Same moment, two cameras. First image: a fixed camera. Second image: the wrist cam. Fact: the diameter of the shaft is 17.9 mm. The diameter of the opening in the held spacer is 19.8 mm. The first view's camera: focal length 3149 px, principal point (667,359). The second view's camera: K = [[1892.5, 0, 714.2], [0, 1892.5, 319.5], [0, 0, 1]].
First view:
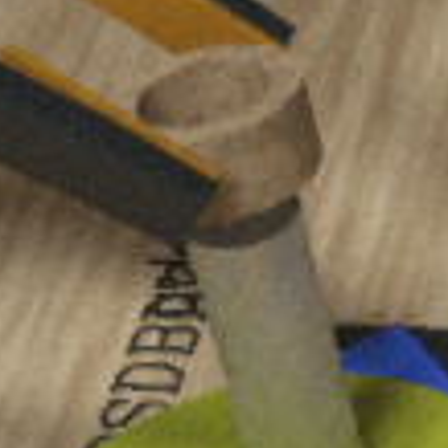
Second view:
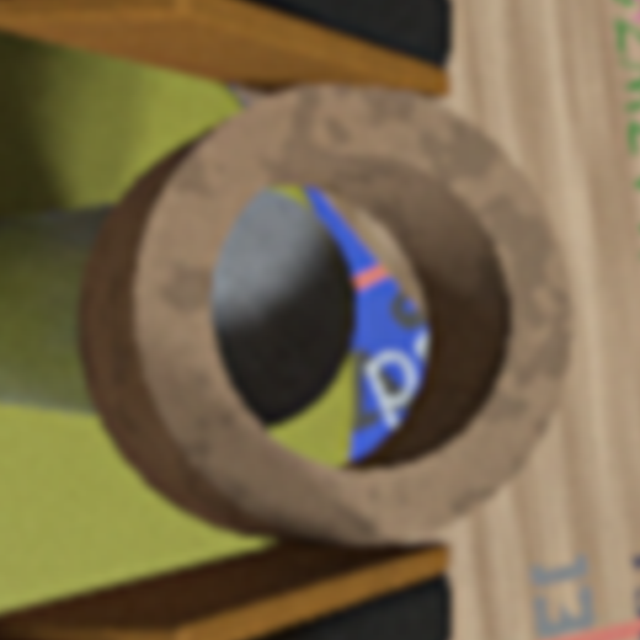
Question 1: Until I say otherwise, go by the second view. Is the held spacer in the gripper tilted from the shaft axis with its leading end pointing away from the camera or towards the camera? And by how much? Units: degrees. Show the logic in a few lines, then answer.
If it were straight, the held spacer would be seen about 24° from end-on
It's seen about 20° from end-on
Its back end leans 24 - 20 = 4° towards the camera, so its leading end points away from the camera
Answer: 4° away
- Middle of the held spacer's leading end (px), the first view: (226,173)
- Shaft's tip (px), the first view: (240,212)
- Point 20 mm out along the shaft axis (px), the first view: (211,102)
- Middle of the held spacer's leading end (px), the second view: (292,329)
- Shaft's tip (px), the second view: (244,309)
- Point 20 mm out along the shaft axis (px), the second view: (367,307)
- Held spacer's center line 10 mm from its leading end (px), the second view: (346,316)
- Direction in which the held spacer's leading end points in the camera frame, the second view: [-0.54, 0.09, 0.84]
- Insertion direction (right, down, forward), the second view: [-0.59, 0.00, 0.81]
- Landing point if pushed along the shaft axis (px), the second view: (245,329)
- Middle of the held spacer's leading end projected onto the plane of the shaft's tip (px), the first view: (238,218)
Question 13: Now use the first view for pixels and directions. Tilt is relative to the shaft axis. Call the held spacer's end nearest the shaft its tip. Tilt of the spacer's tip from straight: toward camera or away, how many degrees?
Toward, 6°
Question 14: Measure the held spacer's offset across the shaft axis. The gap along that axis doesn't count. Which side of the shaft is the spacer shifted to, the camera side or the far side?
The camera side, 1.3 mm.
